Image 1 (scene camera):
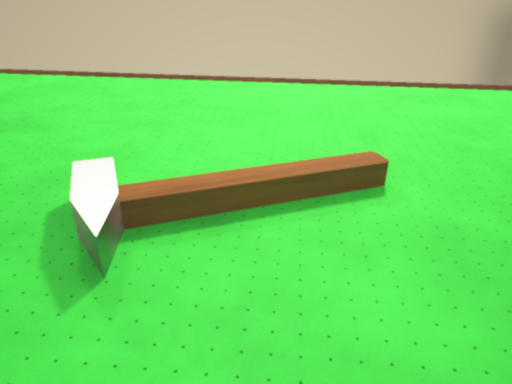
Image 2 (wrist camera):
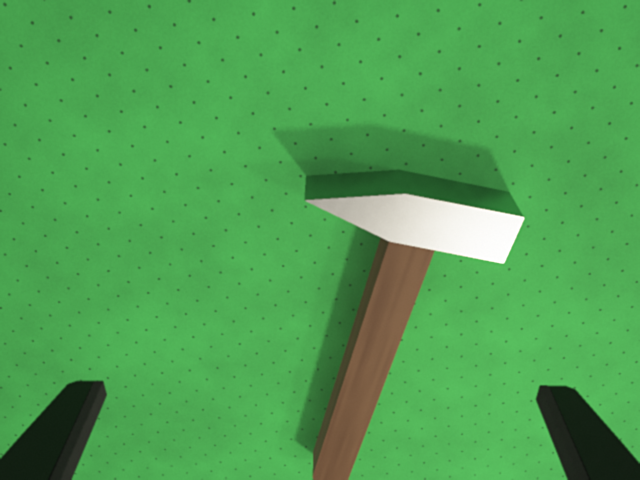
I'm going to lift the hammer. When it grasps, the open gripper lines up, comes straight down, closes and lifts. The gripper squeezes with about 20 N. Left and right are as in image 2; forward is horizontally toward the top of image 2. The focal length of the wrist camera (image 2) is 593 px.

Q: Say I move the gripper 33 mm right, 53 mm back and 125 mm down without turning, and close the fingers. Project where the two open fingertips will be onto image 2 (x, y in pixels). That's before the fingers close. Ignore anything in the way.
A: (289, 266) and (502, 268)

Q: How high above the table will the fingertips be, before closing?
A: 5 mm

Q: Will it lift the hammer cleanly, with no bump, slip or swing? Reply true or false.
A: true
